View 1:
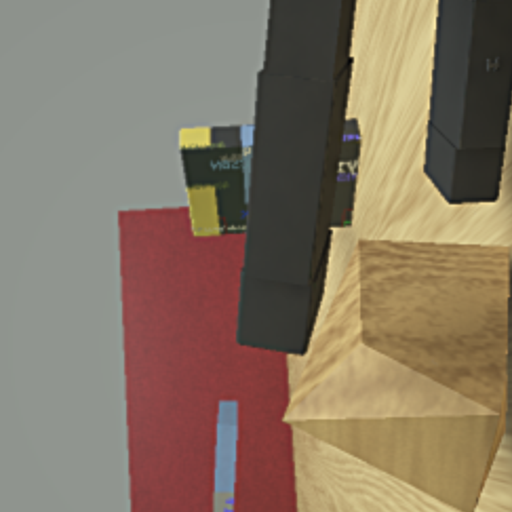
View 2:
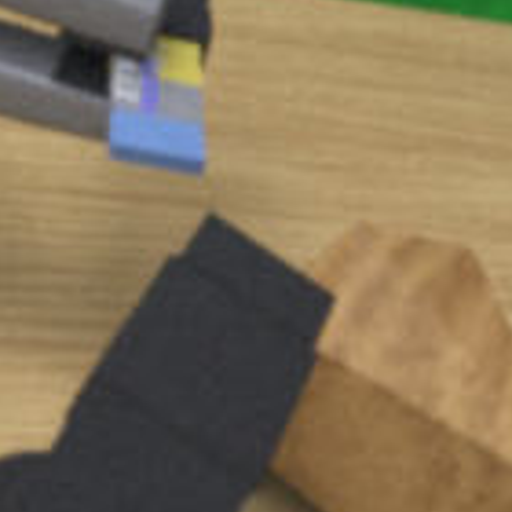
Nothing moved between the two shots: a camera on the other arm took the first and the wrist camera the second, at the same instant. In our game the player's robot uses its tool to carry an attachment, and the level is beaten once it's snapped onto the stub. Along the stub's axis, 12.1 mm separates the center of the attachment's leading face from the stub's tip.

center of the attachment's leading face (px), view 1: (282, 317)
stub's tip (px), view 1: (227, 412)
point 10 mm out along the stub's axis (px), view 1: (231, 341)
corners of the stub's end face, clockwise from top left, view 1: (219, 400), (237, 401), (237, 425), (217, 424)
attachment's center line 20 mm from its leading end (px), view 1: (296, 198)
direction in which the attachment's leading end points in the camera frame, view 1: [-0.08, 0.86, 0.51]
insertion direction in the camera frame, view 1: [-0.05, 0.99, 0.14]
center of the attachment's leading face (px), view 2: (256, 277)
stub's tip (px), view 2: (157, 159)
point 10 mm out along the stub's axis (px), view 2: (158, 201)
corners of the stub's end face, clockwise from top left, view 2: (111, 142), (206, 161), (202, 176), (108, 158)
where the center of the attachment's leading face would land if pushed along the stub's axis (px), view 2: (251, 226)
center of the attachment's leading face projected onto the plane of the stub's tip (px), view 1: (278, 390)
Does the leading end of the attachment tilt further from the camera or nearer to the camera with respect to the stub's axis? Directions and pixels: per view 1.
further
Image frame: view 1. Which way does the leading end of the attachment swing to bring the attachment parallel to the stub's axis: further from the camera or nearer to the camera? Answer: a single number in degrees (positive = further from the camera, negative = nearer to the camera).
-23
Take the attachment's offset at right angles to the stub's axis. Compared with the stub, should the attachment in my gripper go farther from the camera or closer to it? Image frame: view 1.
It should go closer to the camera.
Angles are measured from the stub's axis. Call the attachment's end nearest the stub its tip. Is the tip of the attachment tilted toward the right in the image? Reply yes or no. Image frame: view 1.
no
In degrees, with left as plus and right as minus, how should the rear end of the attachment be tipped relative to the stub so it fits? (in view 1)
+2°
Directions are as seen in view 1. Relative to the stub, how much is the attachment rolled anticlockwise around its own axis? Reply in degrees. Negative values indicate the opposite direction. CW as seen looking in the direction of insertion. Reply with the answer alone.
-12
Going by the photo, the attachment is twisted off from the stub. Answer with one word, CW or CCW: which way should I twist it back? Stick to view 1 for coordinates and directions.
CCW
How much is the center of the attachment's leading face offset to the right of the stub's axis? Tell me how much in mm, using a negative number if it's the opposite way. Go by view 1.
7.5
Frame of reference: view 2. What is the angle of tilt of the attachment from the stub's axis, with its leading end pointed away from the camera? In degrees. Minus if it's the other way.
7
